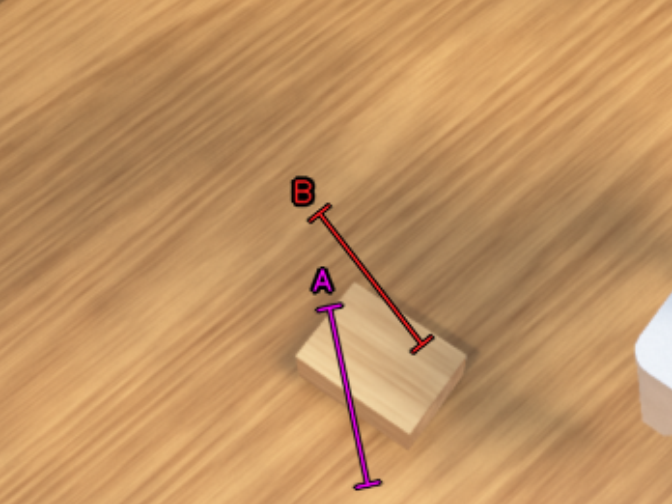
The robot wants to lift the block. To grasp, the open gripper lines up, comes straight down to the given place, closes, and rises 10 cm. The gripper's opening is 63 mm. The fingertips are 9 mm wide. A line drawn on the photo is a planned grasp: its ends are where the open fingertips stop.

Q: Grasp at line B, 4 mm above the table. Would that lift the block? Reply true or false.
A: false
